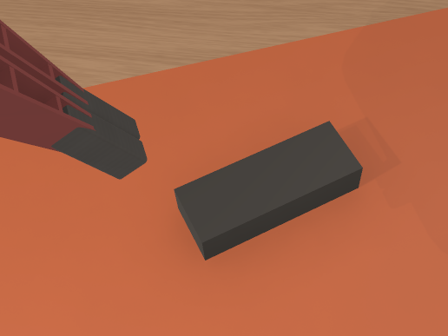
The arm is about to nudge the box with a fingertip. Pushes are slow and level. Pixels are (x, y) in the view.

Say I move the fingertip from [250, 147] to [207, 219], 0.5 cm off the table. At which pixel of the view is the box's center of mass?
[269, 188]

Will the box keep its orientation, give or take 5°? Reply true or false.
false
